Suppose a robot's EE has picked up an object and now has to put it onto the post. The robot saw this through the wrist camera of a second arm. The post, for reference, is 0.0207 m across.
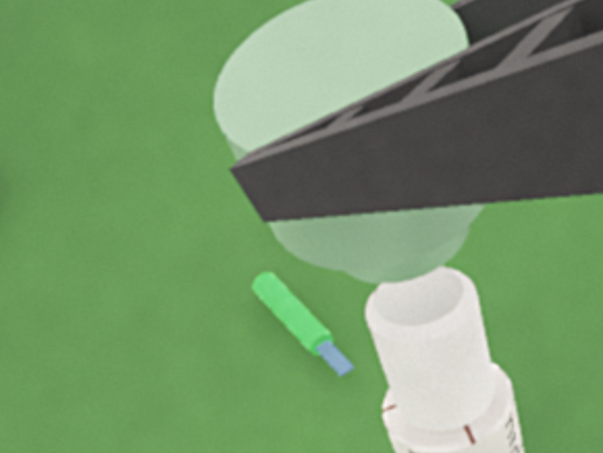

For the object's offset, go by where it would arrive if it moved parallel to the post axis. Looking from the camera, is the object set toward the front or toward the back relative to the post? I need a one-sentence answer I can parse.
It is set toward the back.

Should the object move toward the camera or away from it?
toward

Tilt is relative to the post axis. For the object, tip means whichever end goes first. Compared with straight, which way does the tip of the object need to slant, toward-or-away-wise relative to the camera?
Toward the camera

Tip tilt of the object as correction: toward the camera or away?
As correction, the tip should be tilted 7° toward the camera.

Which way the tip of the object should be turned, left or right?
It should be turned to the left.

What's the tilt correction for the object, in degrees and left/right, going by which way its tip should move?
5° left
